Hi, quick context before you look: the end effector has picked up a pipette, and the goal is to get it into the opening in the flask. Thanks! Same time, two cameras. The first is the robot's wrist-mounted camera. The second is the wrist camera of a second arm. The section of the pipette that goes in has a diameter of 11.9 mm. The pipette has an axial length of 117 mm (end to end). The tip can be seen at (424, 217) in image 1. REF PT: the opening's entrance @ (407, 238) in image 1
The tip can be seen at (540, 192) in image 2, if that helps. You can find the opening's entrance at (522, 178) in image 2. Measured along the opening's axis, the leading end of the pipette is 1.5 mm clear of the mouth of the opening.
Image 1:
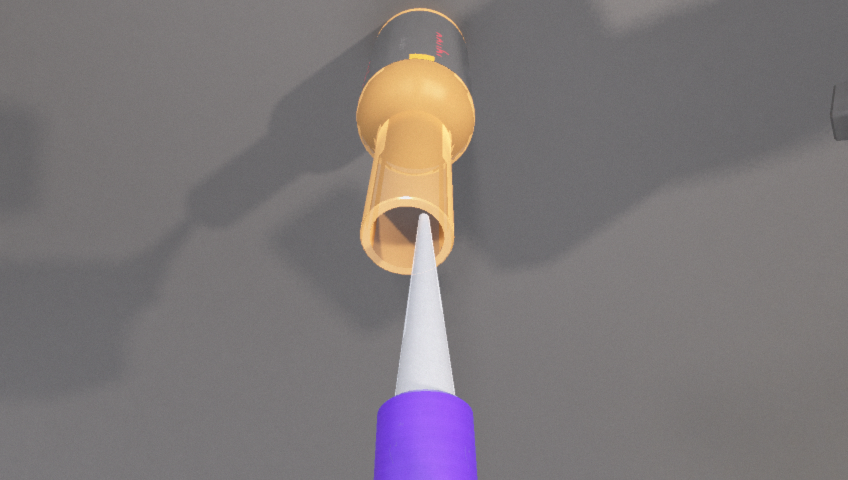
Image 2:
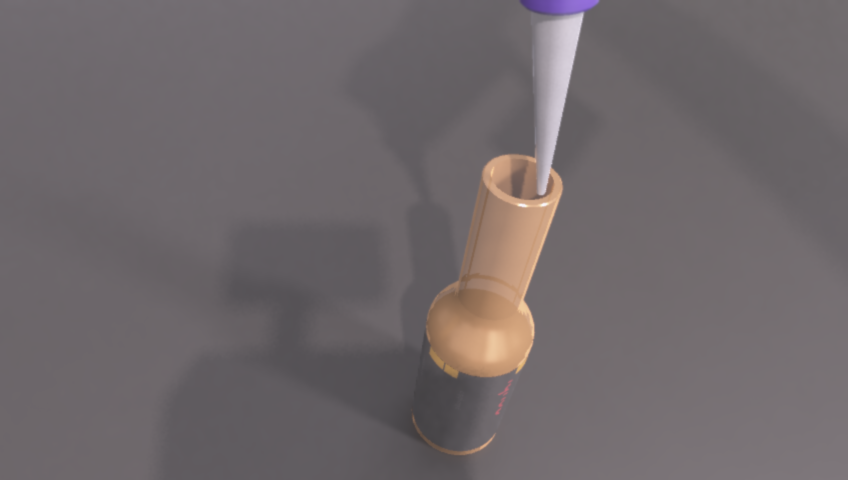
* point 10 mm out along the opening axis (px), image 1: (405, 261)
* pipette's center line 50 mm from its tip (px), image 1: (425, 397)
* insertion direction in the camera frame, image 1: [0.02, -0.56, 0.83]
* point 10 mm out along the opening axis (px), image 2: (530, 151)
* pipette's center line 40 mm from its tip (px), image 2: (553, 58)
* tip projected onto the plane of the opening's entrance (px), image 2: (539, 196)
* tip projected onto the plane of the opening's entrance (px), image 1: (424, 213)
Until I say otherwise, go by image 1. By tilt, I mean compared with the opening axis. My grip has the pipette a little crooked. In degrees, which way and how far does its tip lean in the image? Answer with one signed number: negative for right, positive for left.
2°
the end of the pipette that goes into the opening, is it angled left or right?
left
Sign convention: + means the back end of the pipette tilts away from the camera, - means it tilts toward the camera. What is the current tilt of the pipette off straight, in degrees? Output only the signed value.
+10
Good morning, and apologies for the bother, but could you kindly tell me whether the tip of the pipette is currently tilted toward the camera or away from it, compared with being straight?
Toward
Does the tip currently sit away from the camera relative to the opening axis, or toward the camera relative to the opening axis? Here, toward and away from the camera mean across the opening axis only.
toward
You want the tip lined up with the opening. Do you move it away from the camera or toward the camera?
away
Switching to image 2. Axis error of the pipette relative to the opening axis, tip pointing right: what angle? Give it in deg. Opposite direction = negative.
+10
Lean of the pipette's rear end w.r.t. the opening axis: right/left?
left
